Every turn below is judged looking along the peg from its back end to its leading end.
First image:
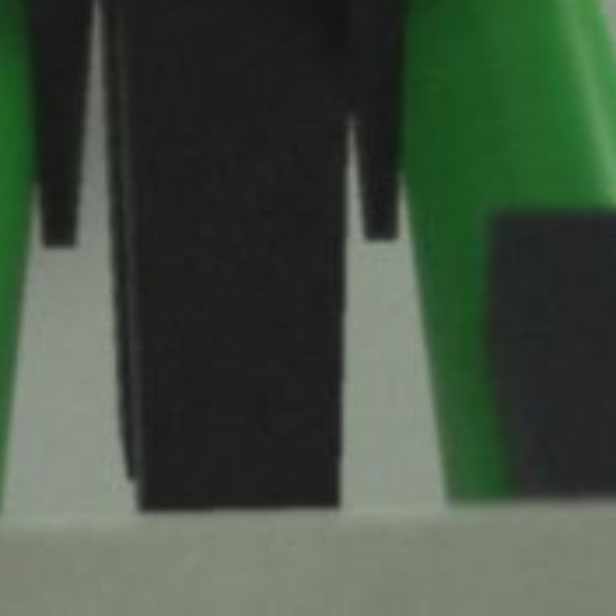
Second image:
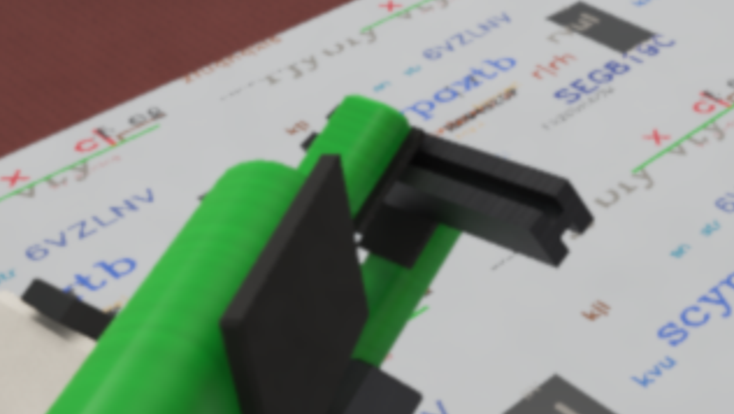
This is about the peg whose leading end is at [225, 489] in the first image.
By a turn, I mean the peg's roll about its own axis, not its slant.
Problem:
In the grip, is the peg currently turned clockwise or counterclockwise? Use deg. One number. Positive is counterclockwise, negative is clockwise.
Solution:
10

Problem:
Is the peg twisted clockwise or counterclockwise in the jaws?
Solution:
counterclockwise

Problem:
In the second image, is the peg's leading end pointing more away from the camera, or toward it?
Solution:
toward
